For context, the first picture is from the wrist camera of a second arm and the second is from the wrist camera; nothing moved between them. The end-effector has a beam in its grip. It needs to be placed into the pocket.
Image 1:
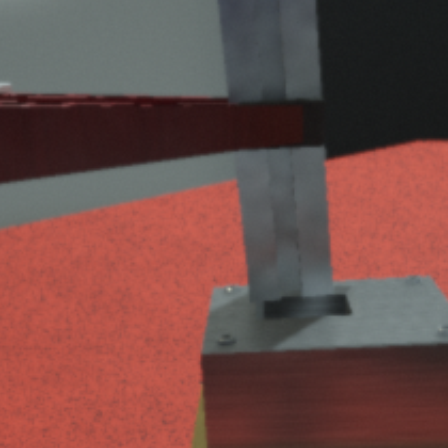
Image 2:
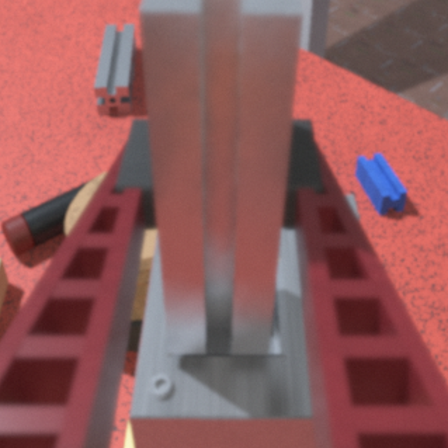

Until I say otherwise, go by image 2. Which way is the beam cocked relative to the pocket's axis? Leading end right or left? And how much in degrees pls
Left, 1°
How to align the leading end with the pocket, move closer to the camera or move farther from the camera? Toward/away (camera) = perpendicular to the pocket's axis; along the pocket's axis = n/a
Farther
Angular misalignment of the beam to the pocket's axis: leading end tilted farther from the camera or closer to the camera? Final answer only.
Farther
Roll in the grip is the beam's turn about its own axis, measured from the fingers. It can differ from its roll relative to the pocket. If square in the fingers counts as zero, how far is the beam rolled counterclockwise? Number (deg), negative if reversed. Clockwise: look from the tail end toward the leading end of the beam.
0
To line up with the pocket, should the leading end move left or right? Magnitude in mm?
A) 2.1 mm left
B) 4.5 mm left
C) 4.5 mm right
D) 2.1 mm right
D
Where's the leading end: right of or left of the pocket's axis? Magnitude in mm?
Left, 2.1 mm
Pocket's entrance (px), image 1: (306, 301)
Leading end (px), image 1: (290, 286)
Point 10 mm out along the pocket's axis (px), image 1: (305, 262)
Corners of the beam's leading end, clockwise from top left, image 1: (250, 279), (327, 271), (333, 294), (249, 302)
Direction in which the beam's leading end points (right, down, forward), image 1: [0.14, 0.91, 0.39]
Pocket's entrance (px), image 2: (229, 302)
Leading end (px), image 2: (219, 307)
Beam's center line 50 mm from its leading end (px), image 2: (221, 132)
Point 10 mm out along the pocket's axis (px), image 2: (229, 273)
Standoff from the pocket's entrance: 3.6 mm
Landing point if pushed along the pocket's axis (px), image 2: (220, 318)
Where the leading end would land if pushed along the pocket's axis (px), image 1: (290, 300)
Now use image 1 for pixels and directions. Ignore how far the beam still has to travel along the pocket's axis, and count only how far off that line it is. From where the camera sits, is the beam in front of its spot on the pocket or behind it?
behind
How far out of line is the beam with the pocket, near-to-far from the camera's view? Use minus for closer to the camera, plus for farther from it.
+1.8 mm
